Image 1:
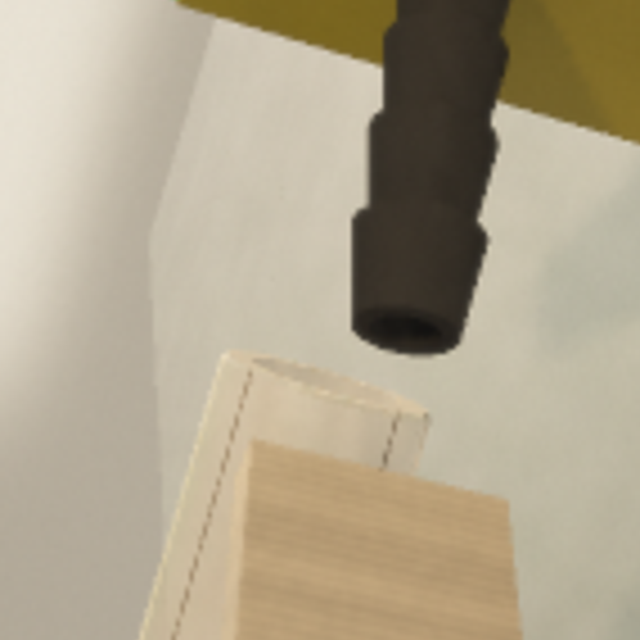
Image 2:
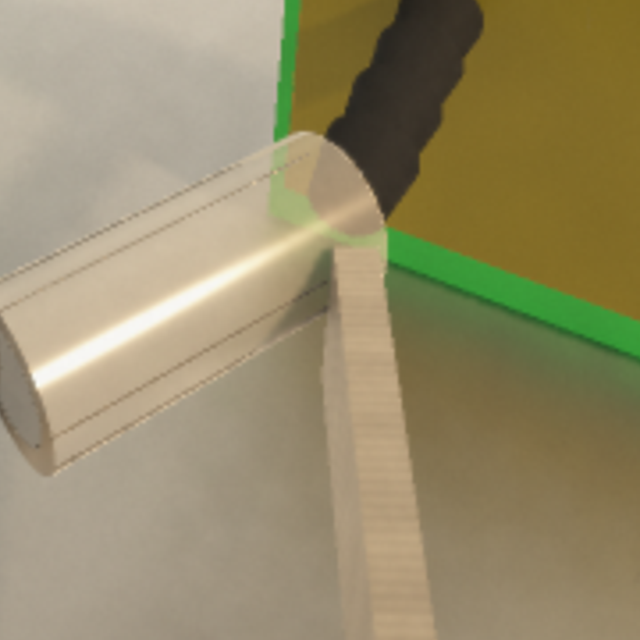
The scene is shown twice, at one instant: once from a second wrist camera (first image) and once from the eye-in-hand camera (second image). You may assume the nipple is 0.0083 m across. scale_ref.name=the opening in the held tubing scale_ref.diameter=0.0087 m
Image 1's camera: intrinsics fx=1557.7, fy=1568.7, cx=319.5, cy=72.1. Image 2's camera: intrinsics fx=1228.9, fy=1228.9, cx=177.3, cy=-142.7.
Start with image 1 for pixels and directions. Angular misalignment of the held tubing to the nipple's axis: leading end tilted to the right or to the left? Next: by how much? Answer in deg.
Right, 7°
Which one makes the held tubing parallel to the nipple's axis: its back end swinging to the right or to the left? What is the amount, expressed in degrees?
Right, 7°
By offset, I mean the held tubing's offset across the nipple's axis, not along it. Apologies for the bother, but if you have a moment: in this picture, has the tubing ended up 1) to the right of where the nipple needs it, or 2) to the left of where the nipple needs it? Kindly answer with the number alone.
2
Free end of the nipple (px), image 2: [345, 205]
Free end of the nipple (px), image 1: [405, 331]
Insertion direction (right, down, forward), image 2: [0.45, -0.46, 0.77]
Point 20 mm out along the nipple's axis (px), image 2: [244, 405]
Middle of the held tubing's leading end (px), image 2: [335, 207]
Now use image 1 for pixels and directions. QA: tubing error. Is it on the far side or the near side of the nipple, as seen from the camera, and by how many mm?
Near side, 1.4 mm
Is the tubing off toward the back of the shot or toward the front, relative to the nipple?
Toward the front
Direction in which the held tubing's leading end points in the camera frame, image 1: [0.28, -0.96, 0.08]
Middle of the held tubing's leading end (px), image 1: [327, 381]
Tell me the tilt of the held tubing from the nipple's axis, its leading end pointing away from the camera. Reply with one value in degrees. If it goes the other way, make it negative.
-29
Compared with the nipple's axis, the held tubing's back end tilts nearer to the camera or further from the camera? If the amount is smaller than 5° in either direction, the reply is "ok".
Further
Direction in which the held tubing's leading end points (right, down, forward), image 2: [0.83, -0.27, 0.49]
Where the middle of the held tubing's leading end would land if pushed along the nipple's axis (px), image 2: [354, 168]
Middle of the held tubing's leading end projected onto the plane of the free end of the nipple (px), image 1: [339, 310]
